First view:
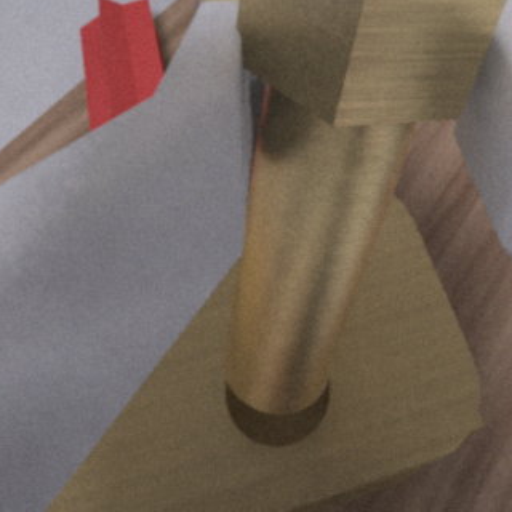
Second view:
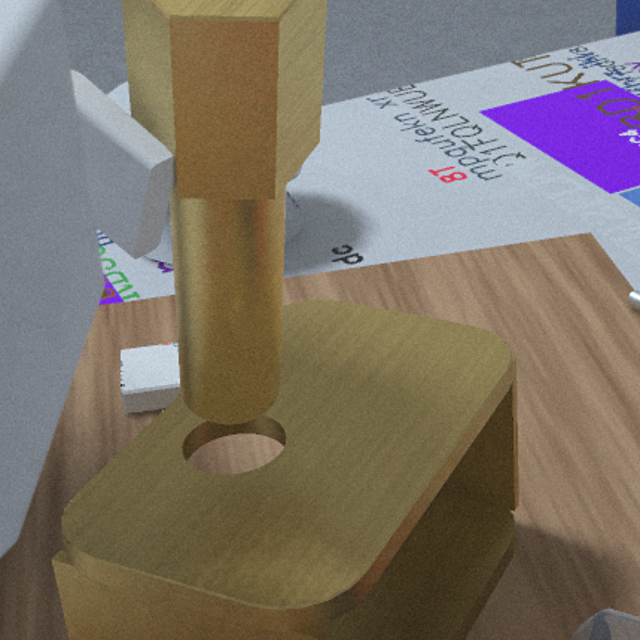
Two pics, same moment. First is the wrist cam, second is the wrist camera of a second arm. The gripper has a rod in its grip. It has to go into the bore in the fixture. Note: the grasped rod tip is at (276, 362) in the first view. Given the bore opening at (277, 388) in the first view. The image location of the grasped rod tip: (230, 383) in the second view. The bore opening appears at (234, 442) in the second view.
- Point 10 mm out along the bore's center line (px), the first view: (276, 378)
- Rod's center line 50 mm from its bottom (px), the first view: (323, 177)
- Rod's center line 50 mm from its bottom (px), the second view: (228, 224)
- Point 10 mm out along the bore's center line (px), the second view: (229, 405)
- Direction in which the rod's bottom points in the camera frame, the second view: [-0.09, 0.67, 0.74]
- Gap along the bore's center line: 16.4 mm
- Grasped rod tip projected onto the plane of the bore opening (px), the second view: (238, 445)
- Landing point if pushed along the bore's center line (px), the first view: (278, 380)
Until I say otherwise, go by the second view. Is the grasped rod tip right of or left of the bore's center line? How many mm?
Right, 0.9 mm
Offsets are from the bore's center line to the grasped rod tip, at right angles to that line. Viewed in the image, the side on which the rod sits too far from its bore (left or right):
Right
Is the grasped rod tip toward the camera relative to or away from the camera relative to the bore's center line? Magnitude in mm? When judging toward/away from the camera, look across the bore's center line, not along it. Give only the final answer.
Toward, 1.5 mm
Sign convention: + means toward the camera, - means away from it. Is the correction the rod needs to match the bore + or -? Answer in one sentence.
The correction is -.
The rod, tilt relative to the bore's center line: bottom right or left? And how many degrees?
Left, 4 degrees
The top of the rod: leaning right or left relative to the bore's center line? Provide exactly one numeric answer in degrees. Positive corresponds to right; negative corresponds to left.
4
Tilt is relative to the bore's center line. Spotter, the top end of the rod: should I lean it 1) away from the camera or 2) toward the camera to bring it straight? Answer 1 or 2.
1
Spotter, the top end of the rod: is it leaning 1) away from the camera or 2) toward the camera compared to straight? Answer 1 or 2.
2
